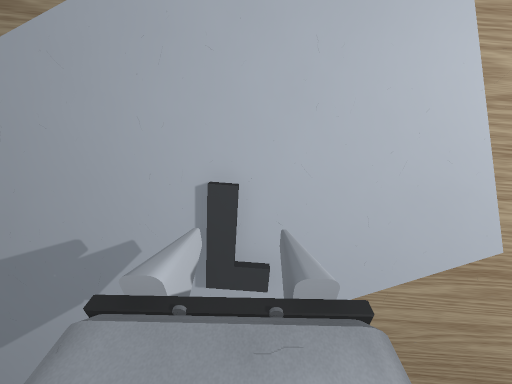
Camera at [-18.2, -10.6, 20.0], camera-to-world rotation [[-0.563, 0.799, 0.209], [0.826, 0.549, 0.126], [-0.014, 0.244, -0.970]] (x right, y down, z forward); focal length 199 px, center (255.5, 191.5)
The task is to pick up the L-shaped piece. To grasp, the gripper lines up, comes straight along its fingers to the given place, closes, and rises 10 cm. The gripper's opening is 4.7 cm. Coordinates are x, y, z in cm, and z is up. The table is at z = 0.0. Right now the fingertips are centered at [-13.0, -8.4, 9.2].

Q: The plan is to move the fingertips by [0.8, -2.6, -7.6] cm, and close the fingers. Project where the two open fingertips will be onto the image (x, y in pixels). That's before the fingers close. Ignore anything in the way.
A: [195, 191] and [245, 192]

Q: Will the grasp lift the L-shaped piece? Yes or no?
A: No
